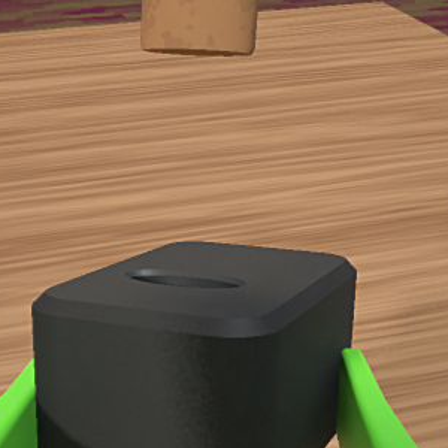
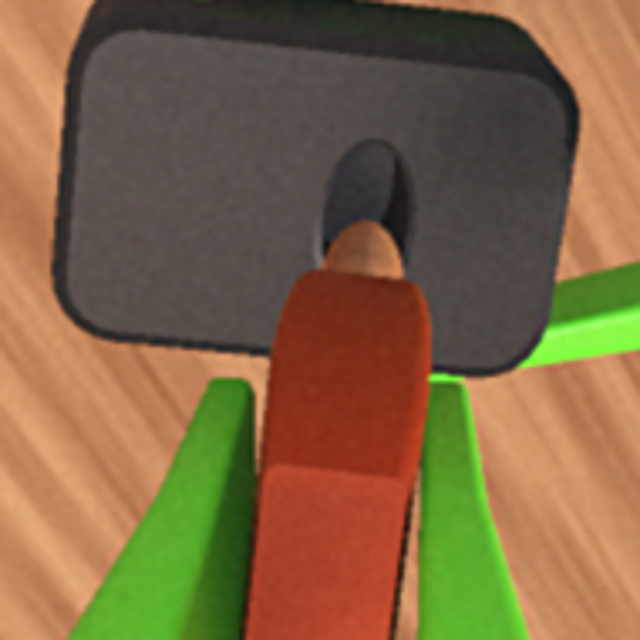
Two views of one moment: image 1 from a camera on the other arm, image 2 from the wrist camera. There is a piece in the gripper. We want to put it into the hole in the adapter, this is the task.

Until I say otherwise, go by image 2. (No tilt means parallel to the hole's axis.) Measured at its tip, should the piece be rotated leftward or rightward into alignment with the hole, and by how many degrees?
Leftward, 5°

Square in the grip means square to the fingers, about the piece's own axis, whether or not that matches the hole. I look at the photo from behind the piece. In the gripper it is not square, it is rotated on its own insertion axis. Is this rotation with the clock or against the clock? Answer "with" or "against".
with

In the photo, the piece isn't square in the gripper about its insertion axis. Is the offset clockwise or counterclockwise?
Clockwise

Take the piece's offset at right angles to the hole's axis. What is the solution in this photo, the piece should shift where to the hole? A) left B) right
B

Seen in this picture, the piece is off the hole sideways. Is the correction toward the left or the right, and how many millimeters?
Toward the right, 1.7 mm
